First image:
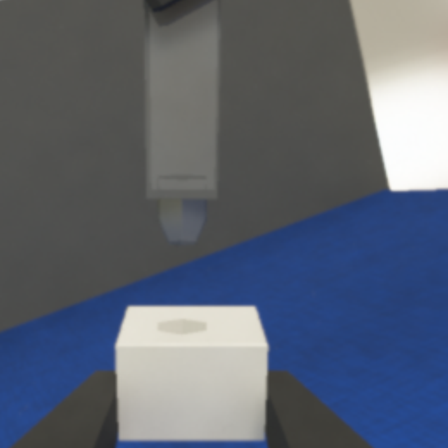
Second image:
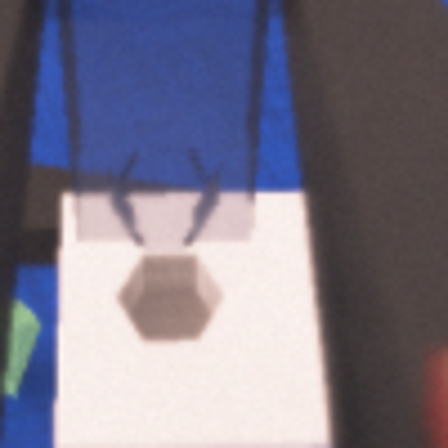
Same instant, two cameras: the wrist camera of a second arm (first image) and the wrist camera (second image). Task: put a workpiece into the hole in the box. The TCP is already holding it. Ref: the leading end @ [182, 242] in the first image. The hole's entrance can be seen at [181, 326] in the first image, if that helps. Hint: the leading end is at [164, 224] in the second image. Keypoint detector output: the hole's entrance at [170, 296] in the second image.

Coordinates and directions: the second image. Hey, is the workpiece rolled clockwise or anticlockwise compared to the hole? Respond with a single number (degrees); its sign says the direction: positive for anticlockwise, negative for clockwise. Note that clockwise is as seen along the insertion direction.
0
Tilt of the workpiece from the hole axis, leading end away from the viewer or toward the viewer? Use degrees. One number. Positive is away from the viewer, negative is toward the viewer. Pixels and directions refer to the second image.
0
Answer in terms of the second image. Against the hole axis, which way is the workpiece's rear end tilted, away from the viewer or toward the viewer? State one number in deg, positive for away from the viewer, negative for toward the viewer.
0
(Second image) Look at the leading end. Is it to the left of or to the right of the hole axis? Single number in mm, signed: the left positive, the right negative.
+0.6
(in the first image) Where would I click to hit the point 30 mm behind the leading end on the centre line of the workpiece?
[182, 72]
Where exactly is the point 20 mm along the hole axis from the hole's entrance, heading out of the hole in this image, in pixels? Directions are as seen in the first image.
[181, 224]
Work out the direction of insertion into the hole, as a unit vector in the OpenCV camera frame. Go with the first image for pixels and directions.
[0.00, 0.95, 0.32]
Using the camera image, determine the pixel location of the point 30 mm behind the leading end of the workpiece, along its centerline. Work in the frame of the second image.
[163, 61]
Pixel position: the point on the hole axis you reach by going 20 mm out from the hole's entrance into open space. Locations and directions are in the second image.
[170, 206]
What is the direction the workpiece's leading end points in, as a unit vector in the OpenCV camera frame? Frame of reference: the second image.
[-0.03, 0.58, 0.81]
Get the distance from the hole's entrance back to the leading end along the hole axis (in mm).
16.5 mm
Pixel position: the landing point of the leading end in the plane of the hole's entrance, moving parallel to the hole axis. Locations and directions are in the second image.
[164, 297]
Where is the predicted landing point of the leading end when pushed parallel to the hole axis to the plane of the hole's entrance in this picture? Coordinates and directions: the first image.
[182, 327]
